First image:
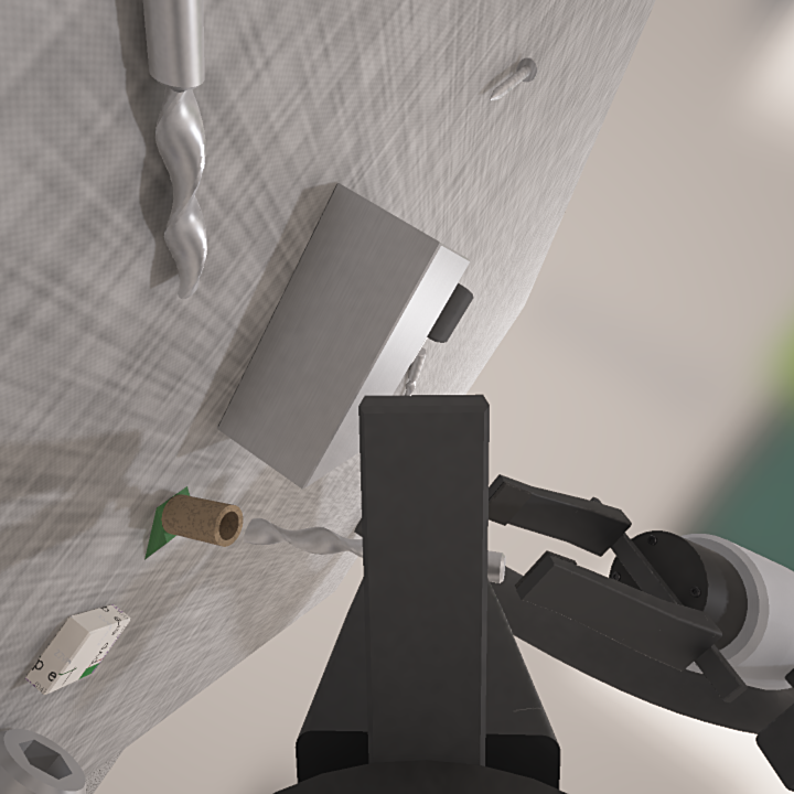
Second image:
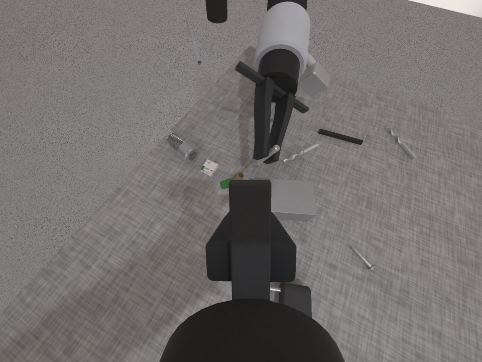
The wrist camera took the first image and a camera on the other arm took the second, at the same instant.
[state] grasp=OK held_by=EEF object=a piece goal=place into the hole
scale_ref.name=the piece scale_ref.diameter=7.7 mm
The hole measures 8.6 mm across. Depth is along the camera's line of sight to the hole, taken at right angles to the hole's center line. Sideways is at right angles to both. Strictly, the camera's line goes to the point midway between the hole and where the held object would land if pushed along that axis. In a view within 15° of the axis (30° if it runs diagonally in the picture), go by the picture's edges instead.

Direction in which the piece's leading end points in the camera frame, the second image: [-0.51, 0.35, 0.78]
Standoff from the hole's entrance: 7.1 mm
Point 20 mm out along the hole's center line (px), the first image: (284, 537)
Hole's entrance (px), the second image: (240, 175)
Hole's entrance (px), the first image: (229, 525)
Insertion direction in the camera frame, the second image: [-0.53, 0.48, 0.70]
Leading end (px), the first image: (249, 529)
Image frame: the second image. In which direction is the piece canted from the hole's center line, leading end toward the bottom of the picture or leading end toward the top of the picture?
Up
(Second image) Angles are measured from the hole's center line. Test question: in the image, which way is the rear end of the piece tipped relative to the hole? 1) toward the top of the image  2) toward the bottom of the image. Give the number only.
2
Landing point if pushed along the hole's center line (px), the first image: (230, 525)
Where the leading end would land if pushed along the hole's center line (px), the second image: (240, 175)
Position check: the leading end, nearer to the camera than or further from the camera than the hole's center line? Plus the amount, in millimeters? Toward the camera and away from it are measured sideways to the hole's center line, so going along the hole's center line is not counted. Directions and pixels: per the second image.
Nearer, 0.4 mm
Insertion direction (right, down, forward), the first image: [-0.90, -0.08, 0.42]
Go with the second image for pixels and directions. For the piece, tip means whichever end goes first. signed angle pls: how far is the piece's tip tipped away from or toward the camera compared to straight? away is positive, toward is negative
+8°
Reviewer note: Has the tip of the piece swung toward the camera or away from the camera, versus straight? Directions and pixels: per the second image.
The tip has swung 8° away from the camera.
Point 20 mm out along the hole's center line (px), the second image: (248, 167)
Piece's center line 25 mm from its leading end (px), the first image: (328, 541)
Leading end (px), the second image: (243, 172)
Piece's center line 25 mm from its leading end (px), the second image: (253, 165)
